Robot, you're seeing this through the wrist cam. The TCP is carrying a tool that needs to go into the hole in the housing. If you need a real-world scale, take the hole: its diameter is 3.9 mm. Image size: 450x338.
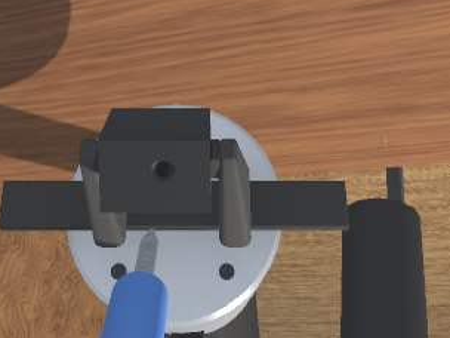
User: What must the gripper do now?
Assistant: It's lined up and straight, so push it straight in.

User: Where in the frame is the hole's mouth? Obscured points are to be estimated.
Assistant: (163, 170)

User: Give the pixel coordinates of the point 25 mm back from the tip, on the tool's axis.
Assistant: (136, 313)

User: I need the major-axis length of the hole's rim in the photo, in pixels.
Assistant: 17 px

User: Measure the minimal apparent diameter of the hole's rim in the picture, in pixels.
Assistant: 16 px

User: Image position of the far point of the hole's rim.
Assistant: (161, 178)

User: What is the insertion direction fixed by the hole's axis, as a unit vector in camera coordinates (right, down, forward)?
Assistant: [0.02, -0.18, 0.98]

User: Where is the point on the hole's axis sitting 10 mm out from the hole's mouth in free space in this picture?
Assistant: (159, 190)

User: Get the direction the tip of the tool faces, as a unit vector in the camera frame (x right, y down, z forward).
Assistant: [0.02, -0.19, 0.98]

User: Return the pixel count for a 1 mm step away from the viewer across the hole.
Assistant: 4.2

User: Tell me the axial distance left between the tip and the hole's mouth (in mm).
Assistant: 26.4 mm

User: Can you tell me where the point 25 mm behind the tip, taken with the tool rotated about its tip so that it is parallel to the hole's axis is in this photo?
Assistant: (137, 313)

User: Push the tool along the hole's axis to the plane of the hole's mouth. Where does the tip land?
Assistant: (162, 169)
